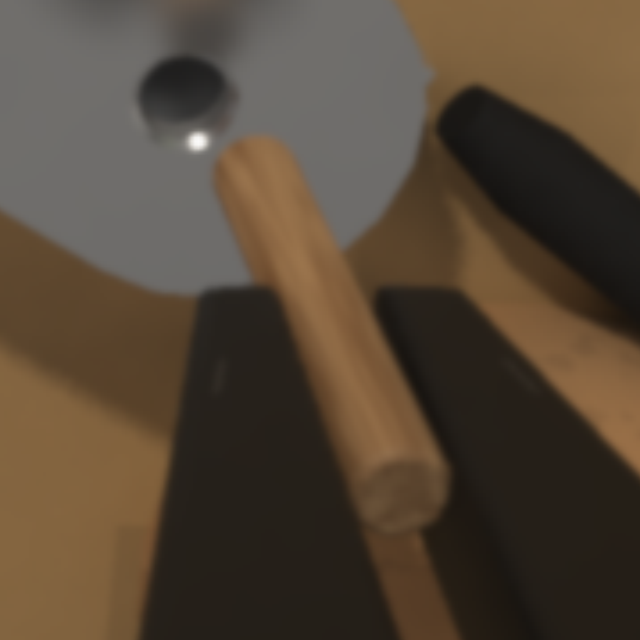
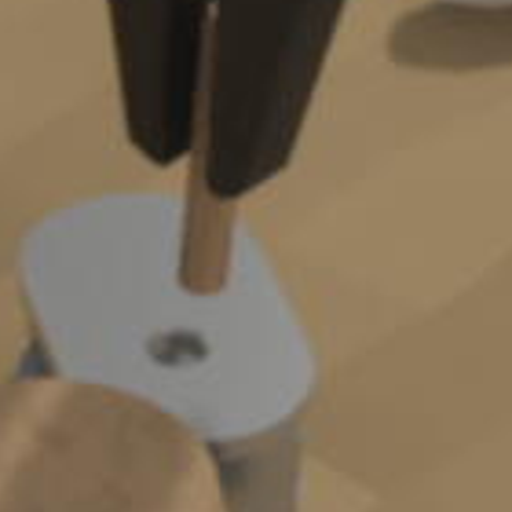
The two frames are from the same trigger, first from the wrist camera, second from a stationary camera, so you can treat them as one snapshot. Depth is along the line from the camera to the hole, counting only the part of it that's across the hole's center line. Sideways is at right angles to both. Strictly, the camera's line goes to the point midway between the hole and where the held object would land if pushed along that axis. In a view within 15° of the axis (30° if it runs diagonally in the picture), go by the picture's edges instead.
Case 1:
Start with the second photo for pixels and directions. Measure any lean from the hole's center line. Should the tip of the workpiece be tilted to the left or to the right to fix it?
The tip should be tilted to the right.
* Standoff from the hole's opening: 9 mm
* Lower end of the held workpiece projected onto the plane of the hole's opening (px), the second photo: (196,357)
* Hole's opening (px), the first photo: (184,101)
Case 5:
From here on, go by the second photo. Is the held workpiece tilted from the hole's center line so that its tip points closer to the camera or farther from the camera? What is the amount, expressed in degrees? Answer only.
Farther, 2°
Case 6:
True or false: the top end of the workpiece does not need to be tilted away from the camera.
False
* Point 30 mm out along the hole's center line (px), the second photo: (192,95)
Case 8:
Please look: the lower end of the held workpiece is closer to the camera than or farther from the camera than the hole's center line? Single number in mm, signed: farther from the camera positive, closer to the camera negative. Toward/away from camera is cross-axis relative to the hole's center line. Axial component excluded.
-2
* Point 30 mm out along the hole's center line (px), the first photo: (270,361)
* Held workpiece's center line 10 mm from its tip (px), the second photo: (210,201)
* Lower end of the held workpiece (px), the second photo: (201,283)
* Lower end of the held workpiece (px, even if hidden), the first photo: (252,170)
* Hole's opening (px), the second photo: (176,346)
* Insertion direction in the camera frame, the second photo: [0.02, 0.79, 0.61]
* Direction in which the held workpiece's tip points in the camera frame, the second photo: [-0.01, 0.77, 0.64]
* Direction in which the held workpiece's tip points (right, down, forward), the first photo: [-0.05, -0.43, 0.90]
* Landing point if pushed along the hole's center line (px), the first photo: (227,100)
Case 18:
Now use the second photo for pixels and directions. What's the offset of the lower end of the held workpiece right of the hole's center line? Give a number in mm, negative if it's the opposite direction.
2
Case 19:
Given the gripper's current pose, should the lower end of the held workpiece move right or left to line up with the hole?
Left
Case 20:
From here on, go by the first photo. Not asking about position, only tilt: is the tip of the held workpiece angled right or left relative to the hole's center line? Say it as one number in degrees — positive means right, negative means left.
-2
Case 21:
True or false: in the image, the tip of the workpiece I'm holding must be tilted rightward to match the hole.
True
